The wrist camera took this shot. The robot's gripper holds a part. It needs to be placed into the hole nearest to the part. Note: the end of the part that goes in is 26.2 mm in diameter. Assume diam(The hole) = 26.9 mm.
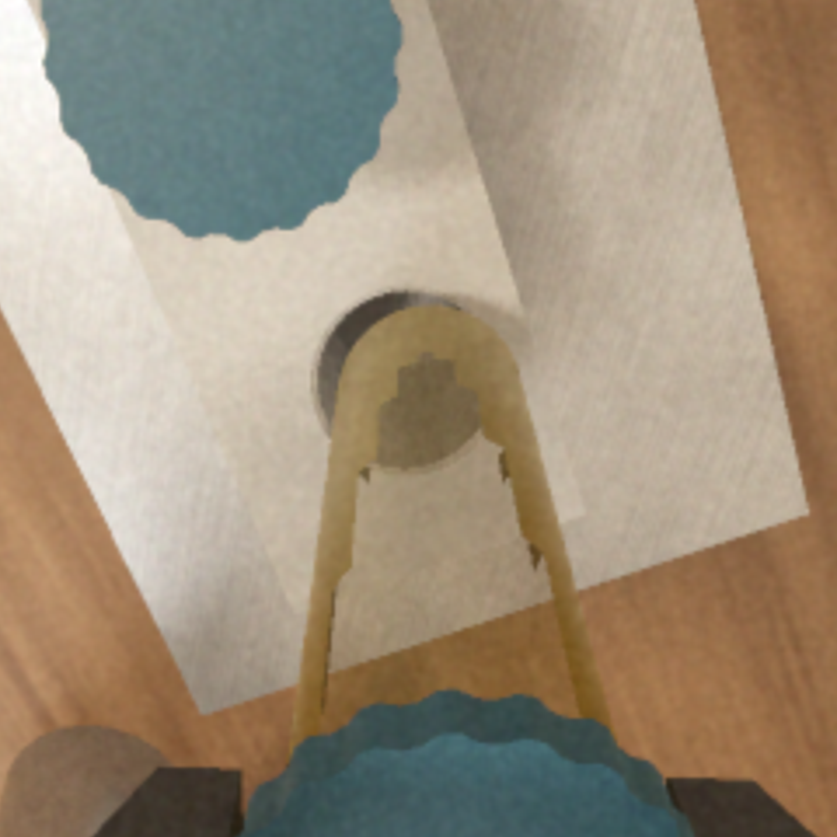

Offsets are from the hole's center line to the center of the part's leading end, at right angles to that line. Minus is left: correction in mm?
-3.2 mm
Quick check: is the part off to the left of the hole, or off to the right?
It's off to the right.
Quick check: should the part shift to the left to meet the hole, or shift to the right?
It should shift to the left.
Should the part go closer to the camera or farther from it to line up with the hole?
Farther
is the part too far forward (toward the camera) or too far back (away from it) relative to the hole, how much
too far forward, 1.2 mm
